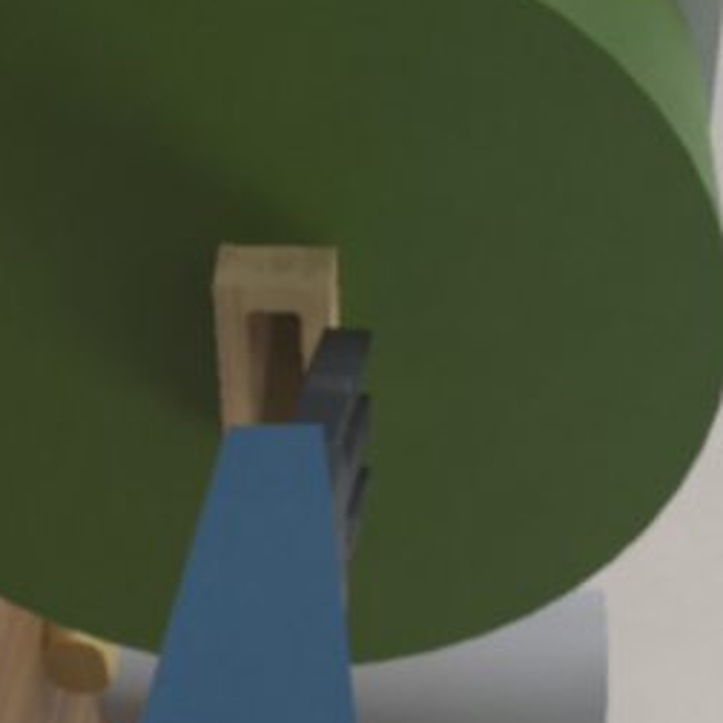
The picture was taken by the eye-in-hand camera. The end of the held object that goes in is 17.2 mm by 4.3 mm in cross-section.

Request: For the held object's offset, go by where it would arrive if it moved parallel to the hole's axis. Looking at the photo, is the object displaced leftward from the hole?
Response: No
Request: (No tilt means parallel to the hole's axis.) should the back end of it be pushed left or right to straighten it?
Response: right
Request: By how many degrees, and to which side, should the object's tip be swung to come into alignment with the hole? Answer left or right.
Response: 7 degrees, left
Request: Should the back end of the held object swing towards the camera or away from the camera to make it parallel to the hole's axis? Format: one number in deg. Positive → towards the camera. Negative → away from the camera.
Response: -10
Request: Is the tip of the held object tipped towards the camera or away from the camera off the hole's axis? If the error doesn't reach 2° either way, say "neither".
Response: away
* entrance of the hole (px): (277, 390)
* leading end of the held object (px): (347, 406)
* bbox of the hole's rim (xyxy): [244, 310, 307, 465]
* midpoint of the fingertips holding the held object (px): (284, 589)
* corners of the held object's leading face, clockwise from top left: (323, 325), (372, 329), (370, 483), (323, 479)
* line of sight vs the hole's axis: 40°
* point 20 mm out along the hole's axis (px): (257, 548)
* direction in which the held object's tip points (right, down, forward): [0.13, -0.47, 0.87]
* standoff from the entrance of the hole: 1.8 mm
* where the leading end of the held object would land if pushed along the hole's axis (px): (348, 393)
